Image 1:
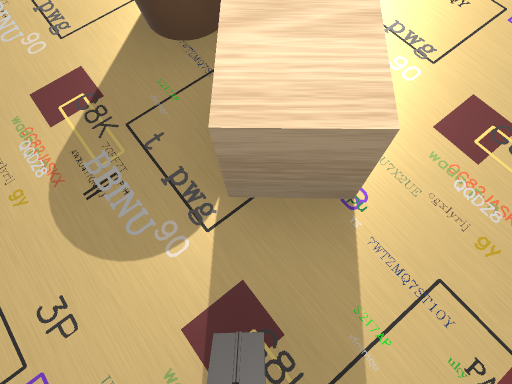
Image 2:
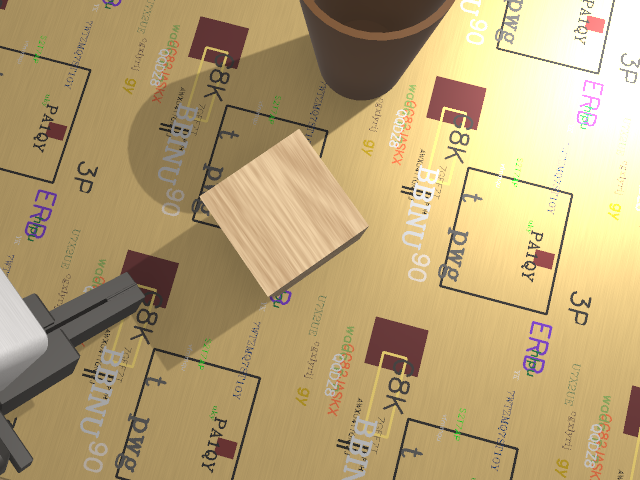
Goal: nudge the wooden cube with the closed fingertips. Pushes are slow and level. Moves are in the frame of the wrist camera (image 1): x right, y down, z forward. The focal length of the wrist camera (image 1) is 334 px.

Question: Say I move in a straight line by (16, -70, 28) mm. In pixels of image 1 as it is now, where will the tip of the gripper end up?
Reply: (279, 167)

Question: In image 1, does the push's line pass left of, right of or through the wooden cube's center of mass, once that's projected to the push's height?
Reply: Through it

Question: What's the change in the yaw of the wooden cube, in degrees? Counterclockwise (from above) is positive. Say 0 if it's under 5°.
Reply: 0

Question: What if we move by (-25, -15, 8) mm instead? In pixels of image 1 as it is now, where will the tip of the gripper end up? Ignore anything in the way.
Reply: (178, 305)

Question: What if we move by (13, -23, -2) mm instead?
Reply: (277, 291)

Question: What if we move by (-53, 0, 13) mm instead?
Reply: (112, 337)
